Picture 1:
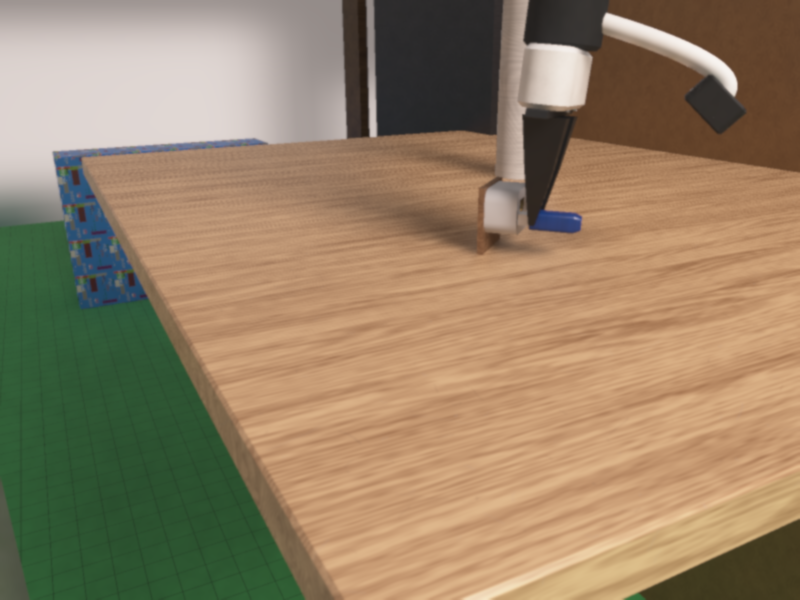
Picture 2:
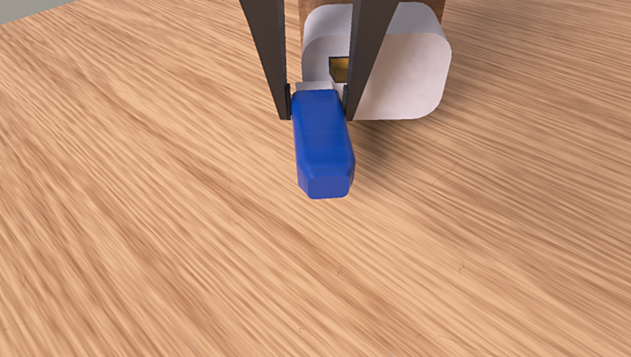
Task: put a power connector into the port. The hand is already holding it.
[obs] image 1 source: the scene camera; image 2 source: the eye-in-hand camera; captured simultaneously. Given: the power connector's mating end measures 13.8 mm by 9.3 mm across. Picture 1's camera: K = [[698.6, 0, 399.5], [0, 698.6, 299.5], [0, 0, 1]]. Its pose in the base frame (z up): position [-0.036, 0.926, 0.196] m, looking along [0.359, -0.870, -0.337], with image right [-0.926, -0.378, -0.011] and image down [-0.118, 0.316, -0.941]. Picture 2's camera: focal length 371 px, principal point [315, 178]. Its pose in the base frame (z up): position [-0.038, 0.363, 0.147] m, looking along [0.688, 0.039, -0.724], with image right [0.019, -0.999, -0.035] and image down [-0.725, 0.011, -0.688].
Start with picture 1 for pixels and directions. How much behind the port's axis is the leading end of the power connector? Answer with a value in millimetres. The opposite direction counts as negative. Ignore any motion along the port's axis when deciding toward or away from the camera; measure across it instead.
-12
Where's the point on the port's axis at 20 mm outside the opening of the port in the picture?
[545, 206]
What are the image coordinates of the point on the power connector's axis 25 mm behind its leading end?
[549, 221]
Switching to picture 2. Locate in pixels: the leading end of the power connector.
[312, 91]
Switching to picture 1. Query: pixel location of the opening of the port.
[521, 204]
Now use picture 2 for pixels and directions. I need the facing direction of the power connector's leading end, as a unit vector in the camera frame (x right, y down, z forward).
[-0.10, -0.74, 0.66]
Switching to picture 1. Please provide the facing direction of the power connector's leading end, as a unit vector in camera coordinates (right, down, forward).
[-0.96, -0.11, 0.24]
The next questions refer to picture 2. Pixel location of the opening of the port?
[349, 69]
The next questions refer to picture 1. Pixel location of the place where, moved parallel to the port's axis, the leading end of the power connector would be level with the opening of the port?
[517, 218]
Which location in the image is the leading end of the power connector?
[518, 218]
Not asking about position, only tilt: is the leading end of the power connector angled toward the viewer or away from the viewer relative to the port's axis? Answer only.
toward
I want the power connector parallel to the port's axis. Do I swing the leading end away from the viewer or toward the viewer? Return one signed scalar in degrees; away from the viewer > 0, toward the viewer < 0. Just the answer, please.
7
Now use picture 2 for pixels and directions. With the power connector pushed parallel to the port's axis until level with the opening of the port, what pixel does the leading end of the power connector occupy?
[312, 89]
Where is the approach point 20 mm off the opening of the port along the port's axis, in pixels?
[352, 100]
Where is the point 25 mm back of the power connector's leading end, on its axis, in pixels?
[319, 133]
